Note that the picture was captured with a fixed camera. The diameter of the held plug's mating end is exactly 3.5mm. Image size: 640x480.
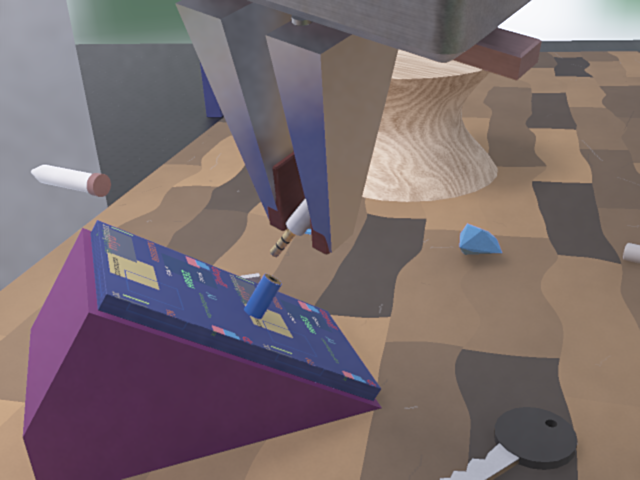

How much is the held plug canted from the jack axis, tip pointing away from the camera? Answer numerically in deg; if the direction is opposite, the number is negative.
+20

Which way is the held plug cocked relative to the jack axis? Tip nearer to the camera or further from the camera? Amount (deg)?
20° further

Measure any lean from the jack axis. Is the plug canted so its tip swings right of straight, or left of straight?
Left

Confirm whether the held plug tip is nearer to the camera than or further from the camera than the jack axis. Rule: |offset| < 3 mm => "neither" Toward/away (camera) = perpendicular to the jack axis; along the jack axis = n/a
Nearer
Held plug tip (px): (273, 254)
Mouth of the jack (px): (273, 279)
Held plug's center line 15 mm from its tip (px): (296, 225)
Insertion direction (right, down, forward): [-0.50, 0.84, 0.20]
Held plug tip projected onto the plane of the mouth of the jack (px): (259, 278)
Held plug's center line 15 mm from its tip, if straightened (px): (294, 217)
